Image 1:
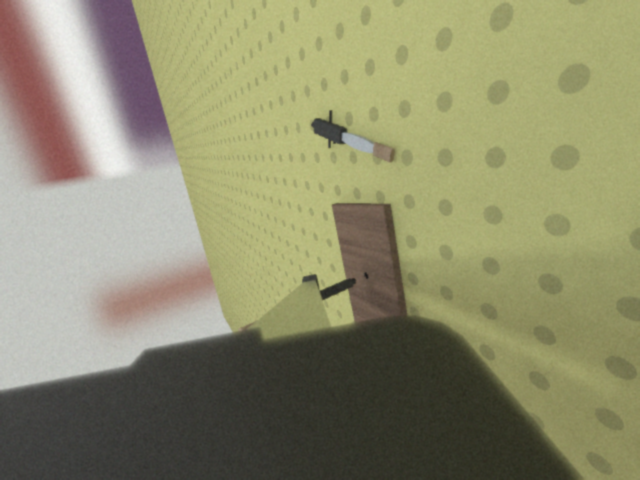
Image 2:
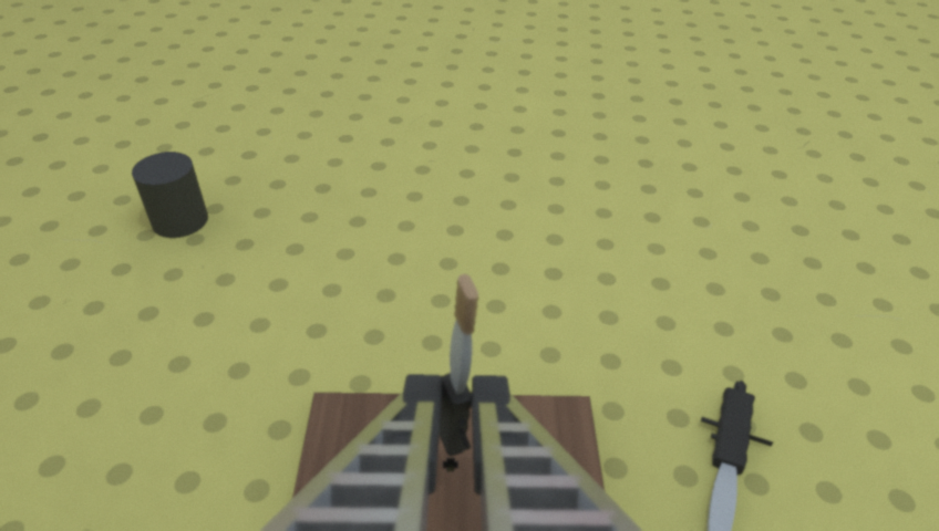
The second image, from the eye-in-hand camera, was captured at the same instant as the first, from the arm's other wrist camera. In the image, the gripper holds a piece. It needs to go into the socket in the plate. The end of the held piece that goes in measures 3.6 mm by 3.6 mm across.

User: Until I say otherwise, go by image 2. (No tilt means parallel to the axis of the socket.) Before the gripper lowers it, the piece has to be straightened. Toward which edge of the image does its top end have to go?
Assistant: Left

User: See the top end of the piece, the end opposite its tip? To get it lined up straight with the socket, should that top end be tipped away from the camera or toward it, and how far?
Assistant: Away from the camera, 6.9 degrees.

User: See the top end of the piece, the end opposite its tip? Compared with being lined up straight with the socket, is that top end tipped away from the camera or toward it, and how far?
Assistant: Toward the camera, 6.9 degrees.

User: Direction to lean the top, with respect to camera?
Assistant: Away from the camera.

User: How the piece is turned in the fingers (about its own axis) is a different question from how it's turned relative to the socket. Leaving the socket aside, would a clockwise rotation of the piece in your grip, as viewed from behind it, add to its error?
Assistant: No

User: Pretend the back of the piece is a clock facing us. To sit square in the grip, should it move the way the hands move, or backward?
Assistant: It should move the way the hands move, 21.7°.

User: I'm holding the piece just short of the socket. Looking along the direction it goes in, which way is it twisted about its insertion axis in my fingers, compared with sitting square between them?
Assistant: Counterclockwise

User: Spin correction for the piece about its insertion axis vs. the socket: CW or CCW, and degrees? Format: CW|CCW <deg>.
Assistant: CW 21.9

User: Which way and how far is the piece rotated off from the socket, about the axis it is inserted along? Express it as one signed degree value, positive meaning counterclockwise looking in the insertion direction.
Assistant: +21.9°

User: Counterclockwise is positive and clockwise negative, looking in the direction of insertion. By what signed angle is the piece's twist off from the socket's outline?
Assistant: +21.9°
